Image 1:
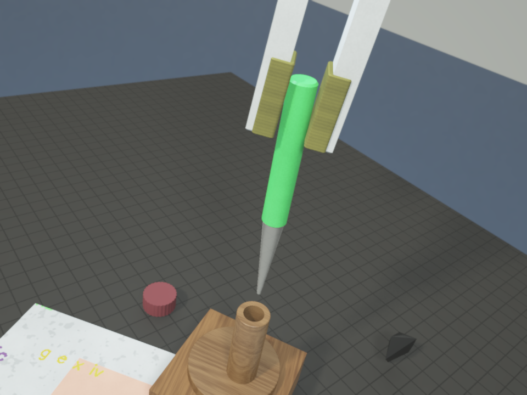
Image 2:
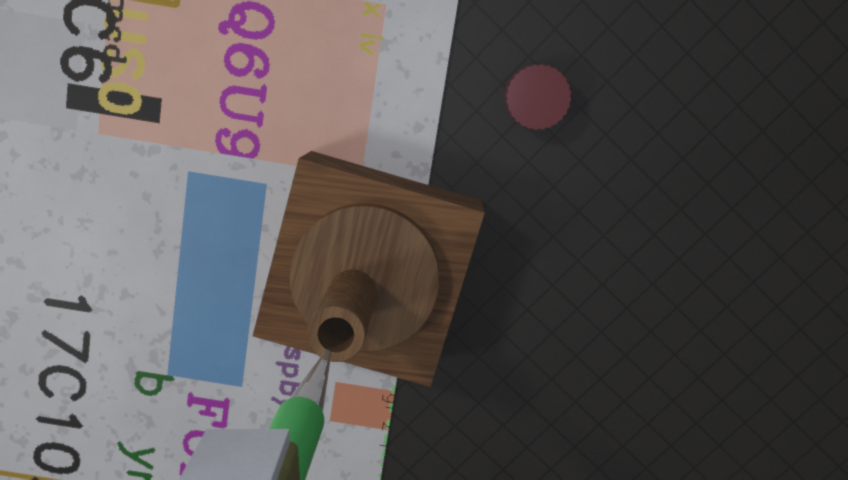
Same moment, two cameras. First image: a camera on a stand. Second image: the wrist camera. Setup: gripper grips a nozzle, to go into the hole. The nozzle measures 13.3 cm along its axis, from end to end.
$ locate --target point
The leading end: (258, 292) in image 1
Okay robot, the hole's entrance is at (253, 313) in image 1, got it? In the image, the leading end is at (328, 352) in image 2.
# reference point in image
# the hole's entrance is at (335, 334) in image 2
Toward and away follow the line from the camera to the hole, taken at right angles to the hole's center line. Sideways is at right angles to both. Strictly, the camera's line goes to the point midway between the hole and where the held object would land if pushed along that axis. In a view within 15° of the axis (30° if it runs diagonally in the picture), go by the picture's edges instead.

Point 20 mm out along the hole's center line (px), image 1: (258, 290)
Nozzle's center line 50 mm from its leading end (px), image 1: (272, 227)
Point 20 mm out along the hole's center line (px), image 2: (328, 353)
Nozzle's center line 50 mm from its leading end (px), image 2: (303, 412)
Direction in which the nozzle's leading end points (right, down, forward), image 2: [0.02, -0.20, 0.98]
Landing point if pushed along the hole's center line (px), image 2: (335, 335)
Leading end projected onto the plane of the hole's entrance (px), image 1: (254, 313)

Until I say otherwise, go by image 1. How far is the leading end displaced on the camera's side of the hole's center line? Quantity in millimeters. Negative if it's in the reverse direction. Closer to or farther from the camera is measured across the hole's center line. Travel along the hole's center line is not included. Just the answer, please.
0.3

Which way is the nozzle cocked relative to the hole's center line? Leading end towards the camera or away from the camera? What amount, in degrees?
0°
